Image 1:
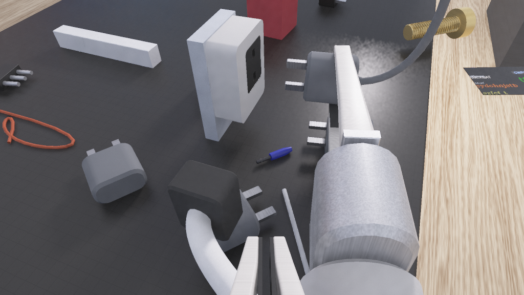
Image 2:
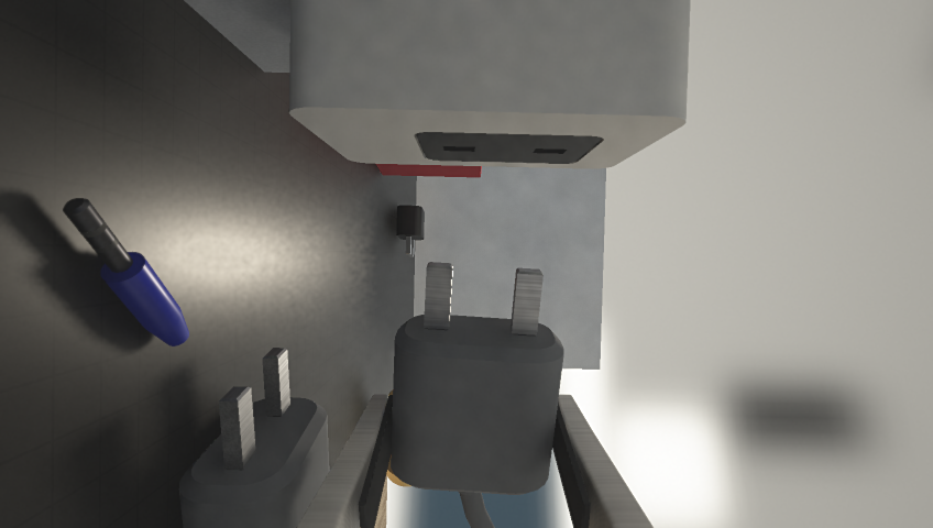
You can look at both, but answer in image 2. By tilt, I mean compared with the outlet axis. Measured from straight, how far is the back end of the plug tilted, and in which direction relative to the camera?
13°, away from the camera

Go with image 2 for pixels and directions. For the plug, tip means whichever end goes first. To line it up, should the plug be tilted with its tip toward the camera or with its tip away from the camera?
Tilt it 13° with its tip away from the camera.

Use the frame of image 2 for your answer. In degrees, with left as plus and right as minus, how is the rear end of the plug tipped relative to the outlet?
+3°

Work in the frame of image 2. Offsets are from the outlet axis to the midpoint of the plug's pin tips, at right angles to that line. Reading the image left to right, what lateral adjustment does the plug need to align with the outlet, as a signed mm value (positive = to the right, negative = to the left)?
+4.0 mm

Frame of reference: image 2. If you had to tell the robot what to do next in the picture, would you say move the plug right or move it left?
I'd say move it right.

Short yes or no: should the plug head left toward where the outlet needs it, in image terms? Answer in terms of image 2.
No
